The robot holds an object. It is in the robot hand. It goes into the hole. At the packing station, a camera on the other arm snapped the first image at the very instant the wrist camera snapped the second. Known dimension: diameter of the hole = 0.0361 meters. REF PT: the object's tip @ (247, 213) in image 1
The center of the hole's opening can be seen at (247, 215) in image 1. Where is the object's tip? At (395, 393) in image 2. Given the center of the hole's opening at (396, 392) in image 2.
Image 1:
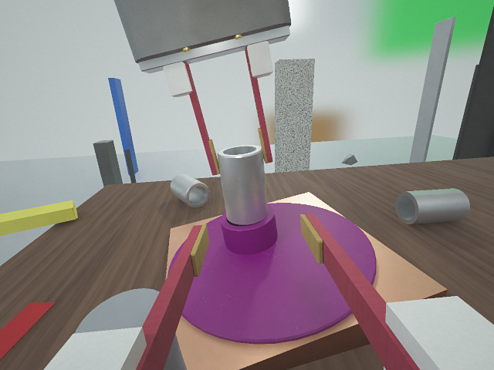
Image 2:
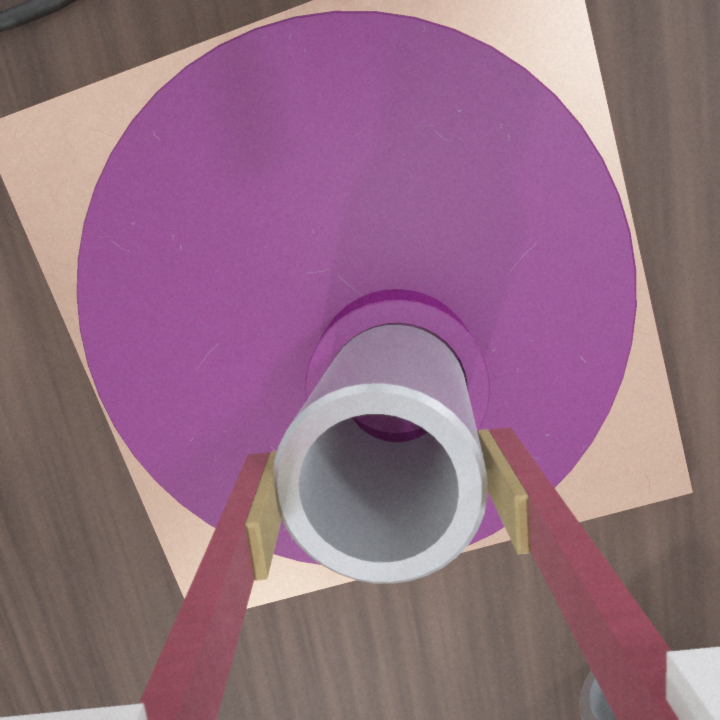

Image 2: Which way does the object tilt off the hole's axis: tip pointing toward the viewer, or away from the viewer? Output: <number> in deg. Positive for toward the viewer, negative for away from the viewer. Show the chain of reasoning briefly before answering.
If it were straight, the object would be seen about 17° from end-on
It's seen about 17° from end-on
Its tail end leans 17 - 17 = 0°
Answer: 0
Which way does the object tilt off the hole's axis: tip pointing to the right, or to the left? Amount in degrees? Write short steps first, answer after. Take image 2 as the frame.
Tip at (395, 393)
50 mm back along its center line: (380, 475)
If it were straight, that would be at (397, 478)
The difference has a component of 17.2 px to the left
At about 5.83 px/mm, that's 17.2 / 5.83 = 3.0 mm
Its tail end leans asin(3.0 / 50) = 3° that way, so its tip points to the right
Answer: 3° right
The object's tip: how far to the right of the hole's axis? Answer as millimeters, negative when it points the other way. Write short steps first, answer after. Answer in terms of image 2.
Tip at (395, 393), hole at (396, 392)
Gap along the axis ≈ 1.2 mm
Pushed straight in, it lands at (395, 392)
Its miss has a component of 1.2 px to the left
Scale that way ≈ 3.93 px/mm
Offset = 1.2 / 3.93 = 0.3 mm
Answer: -0.3
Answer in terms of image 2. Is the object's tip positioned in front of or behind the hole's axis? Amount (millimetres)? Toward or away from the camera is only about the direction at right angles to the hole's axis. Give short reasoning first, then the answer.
Image 2: tip at (395, 393), hole at (396, 392)
Image 1: tip at (247, 213), hole at (247, 215)
Let g be the gap along the axis, d the offset away from image 2's camera, and s the offset to the right in image 2
s ≈ -0.3 mm
In image 2 it looks 0.3 mm out along the axis: 0.29 g + 0.96 d = 0.3
In image 1 it looks 1.0 mm out along the axis: 0.88 g + 0.47 d + 0.05 s = 1.0
Solving: g = 1.2 mm, d = 0.0 mm
Answer: 0.0 mm
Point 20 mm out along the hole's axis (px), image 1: (243, 193)
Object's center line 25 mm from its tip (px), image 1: (244, 187)
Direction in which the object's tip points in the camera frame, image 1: [0.10, 0.92, 0.37]
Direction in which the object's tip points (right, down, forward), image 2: [0.10, -0.22, 0.97]
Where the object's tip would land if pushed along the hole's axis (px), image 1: (247, 215)
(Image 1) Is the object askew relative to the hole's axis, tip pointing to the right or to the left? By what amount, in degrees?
3° left
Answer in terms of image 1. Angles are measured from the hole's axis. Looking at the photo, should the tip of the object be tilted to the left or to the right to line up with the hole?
To the right.
